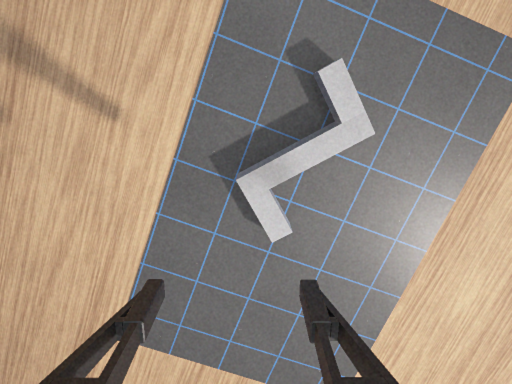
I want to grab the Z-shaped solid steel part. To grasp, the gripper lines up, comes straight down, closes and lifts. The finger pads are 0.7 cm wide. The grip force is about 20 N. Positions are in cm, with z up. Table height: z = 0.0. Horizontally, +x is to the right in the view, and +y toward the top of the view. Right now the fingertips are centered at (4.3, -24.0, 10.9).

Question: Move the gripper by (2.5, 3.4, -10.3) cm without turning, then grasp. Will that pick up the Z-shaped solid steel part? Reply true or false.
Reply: true

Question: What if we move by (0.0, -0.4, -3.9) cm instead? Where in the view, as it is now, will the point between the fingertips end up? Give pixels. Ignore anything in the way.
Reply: (236, 259)

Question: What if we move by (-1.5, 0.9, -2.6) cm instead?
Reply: (207, 248)

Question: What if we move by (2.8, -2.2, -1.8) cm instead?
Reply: (284, 305)

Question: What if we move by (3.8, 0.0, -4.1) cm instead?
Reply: (299, 250)
